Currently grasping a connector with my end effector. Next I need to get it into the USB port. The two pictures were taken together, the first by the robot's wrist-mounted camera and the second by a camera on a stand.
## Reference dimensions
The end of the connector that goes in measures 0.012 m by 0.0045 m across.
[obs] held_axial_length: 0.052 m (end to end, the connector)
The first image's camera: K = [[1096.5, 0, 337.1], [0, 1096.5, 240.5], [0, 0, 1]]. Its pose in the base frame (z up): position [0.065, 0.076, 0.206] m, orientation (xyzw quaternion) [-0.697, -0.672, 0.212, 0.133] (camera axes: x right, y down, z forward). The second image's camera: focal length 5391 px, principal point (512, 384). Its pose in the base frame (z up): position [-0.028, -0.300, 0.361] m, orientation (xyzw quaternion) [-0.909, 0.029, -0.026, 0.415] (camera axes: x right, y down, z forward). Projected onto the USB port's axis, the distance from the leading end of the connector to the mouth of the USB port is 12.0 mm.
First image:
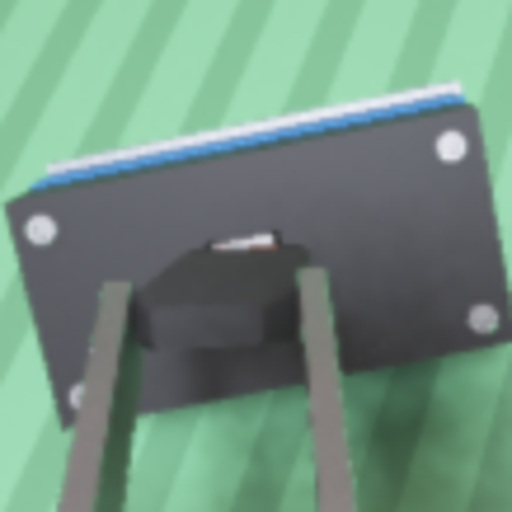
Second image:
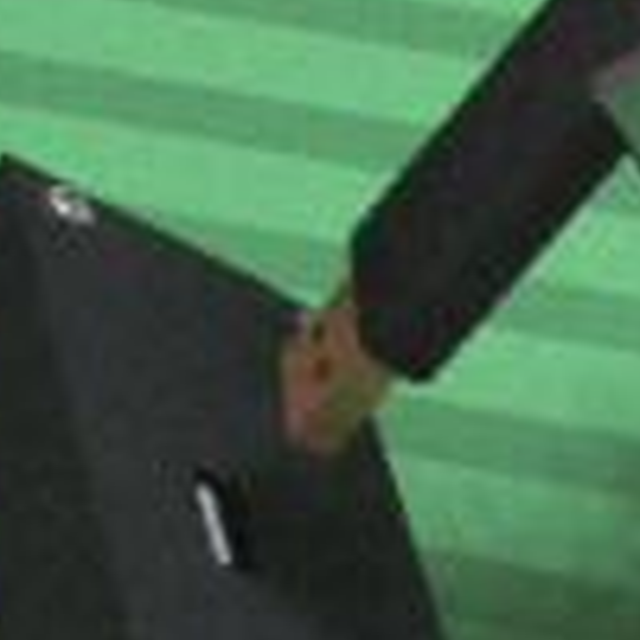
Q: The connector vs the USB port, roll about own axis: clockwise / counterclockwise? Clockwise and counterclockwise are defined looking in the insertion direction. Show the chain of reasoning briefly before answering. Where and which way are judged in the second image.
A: Across its tip, its midline runs from (282, 396) to (325, 419)
Matched to the USB port, that would run from (283, 399) to (325, 416)
So it's rolled about 8° clockwise
Answer: clockwise
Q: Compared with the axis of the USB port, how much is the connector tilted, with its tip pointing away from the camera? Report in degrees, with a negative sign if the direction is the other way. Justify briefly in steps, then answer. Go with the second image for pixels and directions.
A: Tip at (304, 407)
30 mm back along its center line: (511, 164)
If it were straight, that would be at (526, 167)
The difference has a component of 7.5 px closer to the camera
At about 4.34 px/mm, that's 7.5 / 4.34 = 1.7 mm
Its rear end leans asin(1.7 / 30) = 3° that way, so its tip points farther from the camera
Answer: 3
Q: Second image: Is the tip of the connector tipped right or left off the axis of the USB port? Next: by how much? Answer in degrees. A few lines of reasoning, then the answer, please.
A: Tip at (304, 407)
30 mm back along its center line: (511, 164)
If it were straight, that would be at (526, 167)
The difference has a component of 13.6 px left
At about 12.03 px/mm, that's 13.6 / 12.03 = 1.1 mm
Its rear end leans asin(1.1 / 30) = 2° that way, so its tip points right
Answer: right, 2°
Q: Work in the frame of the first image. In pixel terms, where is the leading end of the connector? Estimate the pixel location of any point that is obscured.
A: (255, 259)
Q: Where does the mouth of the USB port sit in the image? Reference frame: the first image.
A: (244, 250)
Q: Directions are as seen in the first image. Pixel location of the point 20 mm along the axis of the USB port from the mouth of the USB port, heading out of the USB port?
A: (234, 276)
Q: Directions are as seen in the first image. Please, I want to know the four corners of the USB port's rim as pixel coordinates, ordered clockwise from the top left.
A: (203, 243), (278, 228), (284, 257), (210, 272)
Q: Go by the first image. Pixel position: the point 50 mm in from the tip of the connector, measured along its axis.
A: (209, 323)
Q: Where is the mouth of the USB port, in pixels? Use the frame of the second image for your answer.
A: (227, 523)
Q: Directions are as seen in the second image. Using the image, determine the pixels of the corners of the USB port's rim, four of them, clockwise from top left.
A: (191, 464), (236, 485), (264, 582), (218, 561)
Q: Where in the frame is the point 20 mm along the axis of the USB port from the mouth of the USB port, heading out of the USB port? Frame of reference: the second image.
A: (372, 367)
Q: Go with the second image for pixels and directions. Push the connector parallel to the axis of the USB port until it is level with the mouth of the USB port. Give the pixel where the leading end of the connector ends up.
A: (218, 500)
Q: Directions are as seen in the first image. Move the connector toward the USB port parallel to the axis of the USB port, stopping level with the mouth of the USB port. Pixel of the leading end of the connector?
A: (259, 245)
